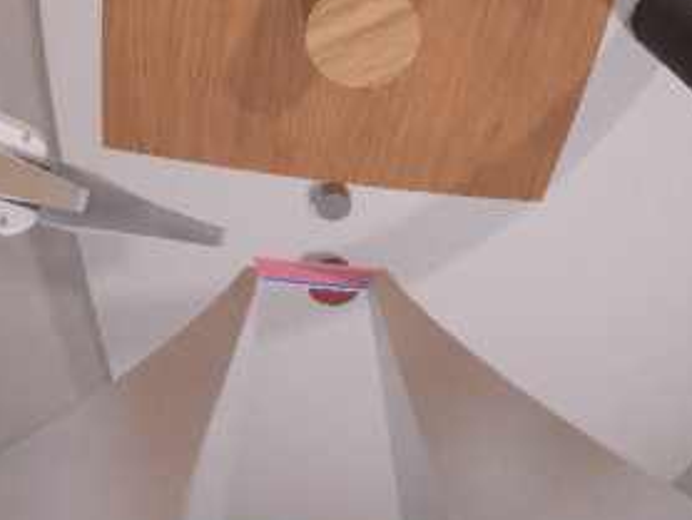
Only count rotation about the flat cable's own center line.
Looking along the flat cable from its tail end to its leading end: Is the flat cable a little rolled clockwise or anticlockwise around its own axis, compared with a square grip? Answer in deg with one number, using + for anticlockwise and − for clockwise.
-5

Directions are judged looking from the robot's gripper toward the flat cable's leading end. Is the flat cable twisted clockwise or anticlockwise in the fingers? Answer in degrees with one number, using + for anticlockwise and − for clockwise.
-5

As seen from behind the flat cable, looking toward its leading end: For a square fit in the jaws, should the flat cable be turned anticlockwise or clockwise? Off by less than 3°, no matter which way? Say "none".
anticlockwise
